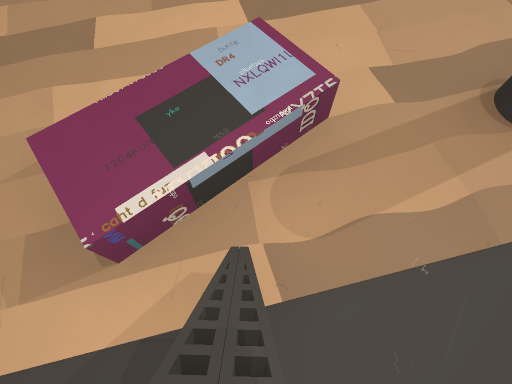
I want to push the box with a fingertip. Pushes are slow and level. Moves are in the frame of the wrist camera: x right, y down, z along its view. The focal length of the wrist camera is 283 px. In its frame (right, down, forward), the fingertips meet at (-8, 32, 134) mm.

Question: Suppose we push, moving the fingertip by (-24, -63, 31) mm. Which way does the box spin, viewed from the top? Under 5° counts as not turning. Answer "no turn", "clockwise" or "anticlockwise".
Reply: no turn
